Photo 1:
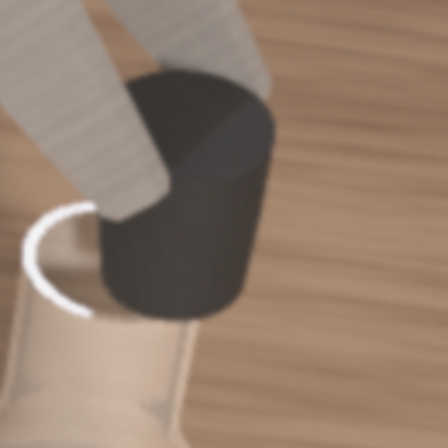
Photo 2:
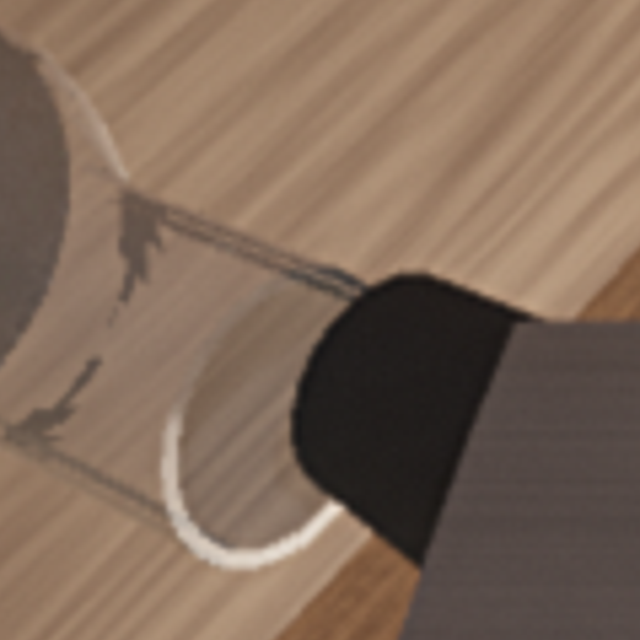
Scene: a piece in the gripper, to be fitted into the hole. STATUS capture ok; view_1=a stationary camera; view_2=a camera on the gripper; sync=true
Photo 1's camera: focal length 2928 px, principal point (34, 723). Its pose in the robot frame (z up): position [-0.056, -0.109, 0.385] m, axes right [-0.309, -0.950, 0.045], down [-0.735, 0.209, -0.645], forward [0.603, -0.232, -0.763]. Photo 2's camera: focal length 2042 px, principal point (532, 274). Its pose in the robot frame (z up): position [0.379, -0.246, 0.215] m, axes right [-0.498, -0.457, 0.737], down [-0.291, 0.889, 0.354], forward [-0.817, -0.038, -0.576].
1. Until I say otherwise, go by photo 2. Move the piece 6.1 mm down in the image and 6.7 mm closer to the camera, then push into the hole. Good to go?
No. Tilt the piece's rear end 5.2° up in the image, pivoting on its leading end. Then make that move, and slide it straight in.
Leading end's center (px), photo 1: (173, 272)
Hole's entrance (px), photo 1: (116, 261)
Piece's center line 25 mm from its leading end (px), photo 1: (185, 134)
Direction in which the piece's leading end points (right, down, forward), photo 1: [-0.03, 0.64, 0.77]
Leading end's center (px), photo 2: (381, 383)
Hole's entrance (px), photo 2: (284, 418)
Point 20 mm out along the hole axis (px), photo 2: (462, 501)
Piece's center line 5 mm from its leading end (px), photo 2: (422, 406)
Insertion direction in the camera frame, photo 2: [-0.77, -0.29, 0.57]
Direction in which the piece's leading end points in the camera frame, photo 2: [-0.73, -0.37, 0.57]
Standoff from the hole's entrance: 2.7 mm
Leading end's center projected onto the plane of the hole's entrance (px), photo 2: (359, 373)
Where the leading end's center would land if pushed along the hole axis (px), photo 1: (170, 287)
